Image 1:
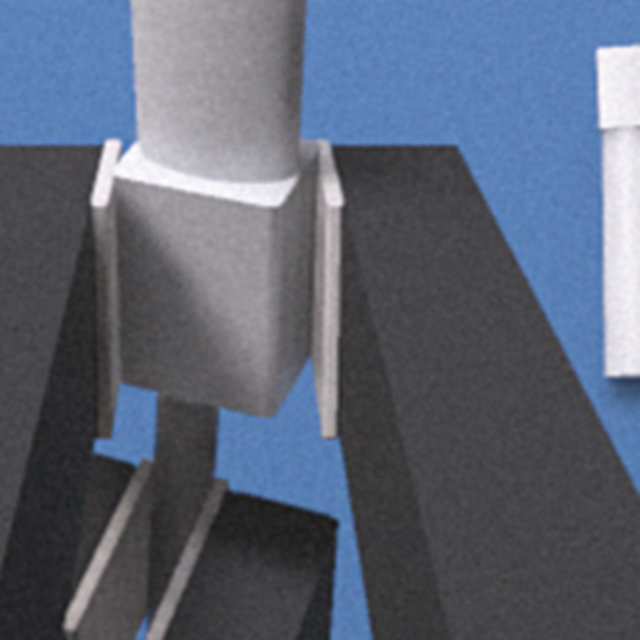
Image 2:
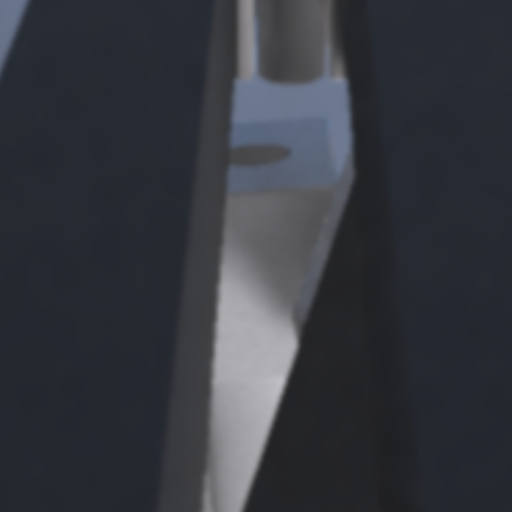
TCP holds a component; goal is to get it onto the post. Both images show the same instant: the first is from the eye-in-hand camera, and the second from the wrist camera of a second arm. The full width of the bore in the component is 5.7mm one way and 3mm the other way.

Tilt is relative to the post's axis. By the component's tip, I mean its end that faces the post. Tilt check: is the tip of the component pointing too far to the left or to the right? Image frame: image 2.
left
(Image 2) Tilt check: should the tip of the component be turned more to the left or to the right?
right
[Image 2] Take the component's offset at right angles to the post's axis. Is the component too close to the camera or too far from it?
Too close
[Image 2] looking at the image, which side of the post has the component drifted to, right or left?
left
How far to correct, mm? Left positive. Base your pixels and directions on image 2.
-2.8 mm
